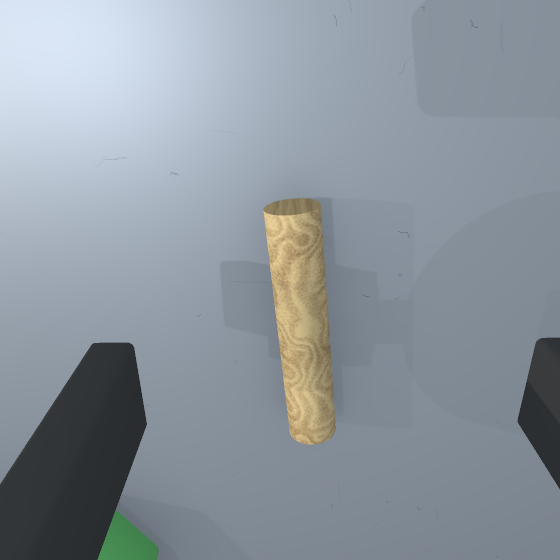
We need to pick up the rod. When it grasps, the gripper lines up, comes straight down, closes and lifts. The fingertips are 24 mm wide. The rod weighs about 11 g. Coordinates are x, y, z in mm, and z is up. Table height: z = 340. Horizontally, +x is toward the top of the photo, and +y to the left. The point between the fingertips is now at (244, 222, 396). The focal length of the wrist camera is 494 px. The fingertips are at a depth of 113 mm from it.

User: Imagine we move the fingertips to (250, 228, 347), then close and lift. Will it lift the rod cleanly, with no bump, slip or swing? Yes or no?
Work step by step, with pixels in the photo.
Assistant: Open fingertips: (160, 271) and (439, 267)
Their height above the table: 7 mm
Way in: clear.
The fingers overlap it by 10 mm from their tips.
Width at the pads: 17 mm
Once gripped, the pads press on it about 5° from head-on.
Weight: about 11 g
Center of mass: (303, 329), 21 mm horizontally from the middle of where it's gripped
The pads can hold that.
Answer: Yes
